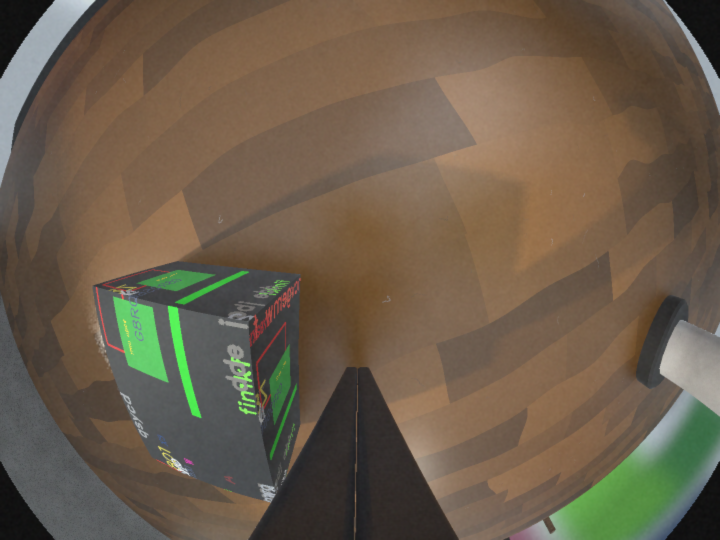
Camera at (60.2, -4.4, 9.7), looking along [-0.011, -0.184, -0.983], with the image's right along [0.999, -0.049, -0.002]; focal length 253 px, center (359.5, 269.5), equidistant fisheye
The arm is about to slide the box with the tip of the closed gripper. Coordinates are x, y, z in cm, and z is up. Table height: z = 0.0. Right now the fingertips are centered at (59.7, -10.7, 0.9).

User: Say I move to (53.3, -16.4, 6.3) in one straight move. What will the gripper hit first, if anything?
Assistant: The box

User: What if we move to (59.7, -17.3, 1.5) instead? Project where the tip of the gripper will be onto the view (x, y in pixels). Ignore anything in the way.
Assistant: (364, 477)

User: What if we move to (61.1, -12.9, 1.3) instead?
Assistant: (391, 421)
